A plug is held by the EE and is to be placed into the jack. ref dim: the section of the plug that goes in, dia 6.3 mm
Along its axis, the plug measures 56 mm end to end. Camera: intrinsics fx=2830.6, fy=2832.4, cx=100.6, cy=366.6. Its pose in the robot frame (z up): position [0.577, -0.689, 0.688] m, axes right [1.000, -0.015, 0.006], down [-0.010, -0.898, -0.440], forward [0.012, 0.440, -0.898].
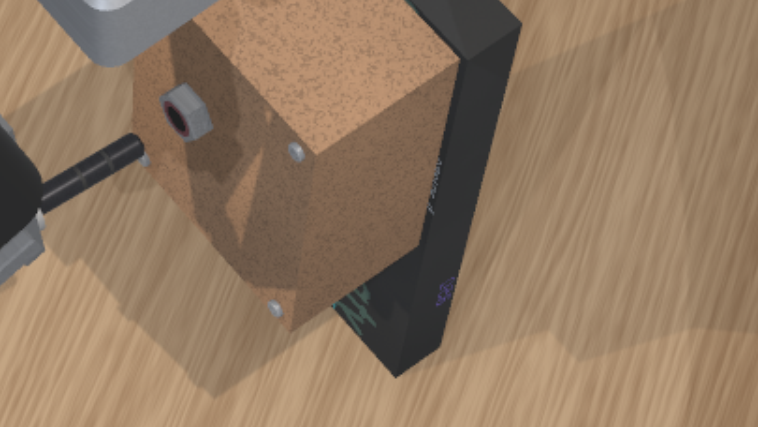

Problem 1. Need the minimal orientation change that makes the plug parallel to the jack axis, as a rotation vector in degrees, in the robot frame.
[0, 0, 3]
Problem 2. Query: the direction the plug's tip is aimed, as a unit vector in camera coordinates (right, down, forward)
[0.83, -0.50, 0.25]
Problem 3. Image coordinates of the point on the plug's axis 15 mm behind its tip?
(85, 174)
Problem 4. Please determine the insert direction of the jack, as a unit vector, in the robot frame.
[0.81, 0.59, 0.00]
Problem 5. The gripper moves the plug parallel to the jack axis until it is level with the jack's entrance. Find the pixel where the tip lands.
(178, 116)
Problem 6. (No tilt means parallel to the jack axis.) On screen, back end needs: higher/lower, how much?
Lower, 3°
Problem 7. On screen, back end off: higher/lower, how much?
Higher, 3°
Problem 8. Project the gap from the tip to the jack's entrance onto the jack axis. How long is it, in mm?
11 mm
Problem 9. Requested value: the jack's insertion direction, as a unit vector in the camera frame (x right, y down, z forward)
[0.80, -0.54, 0.27]
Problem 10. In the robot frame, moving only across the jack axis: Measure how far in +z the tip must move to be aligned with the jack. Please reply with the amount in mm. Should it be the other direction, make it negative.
-2
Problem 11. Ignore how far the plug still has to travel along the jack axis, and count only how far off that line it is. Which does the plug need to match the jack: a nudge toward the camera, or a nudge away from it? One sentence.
It needs a nudge away from the camera.
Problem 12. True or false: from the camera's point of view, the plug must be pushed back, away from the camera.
True
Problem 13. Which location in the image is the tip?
(139, 142)
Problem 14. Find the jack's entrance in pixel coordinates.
(176, 119)
